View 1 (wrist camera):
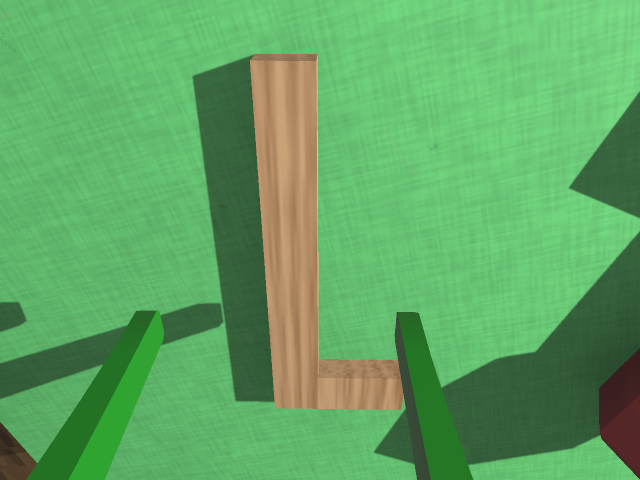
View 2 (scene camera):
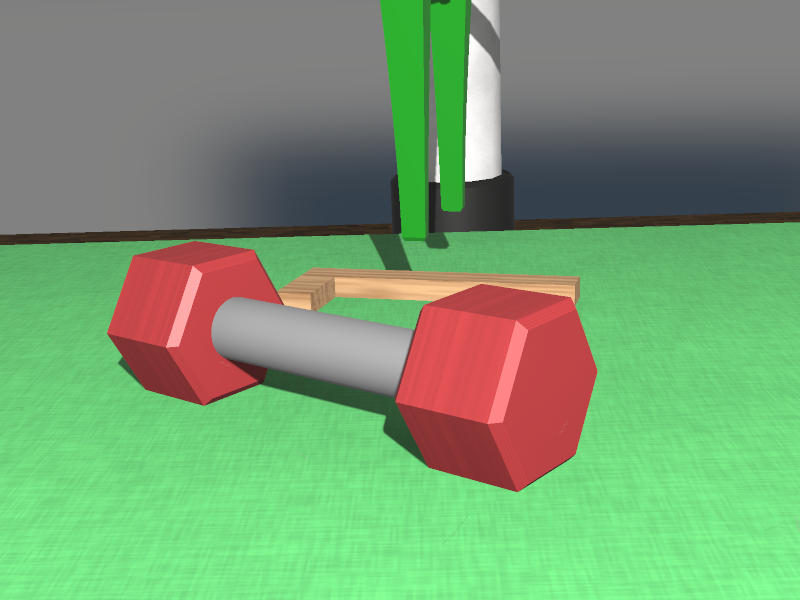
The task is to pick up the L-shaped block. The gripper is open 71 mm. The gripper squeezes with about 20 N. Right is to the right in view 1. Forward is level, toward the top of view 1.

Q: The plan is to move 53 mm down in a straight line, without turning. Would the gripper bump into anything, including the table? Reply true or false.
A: true
